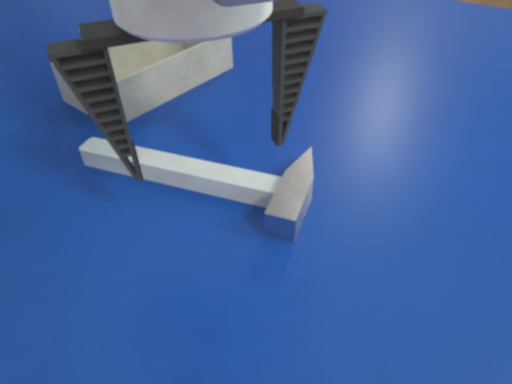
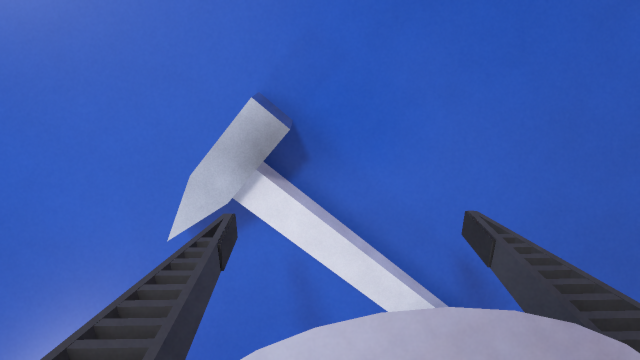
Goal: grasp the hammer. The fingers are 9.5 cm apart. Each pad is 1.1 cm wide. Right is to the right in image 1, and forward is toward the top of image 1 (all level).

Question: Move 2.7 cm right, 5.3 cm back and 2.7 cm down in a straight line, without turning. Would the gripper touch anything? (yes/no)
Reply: no
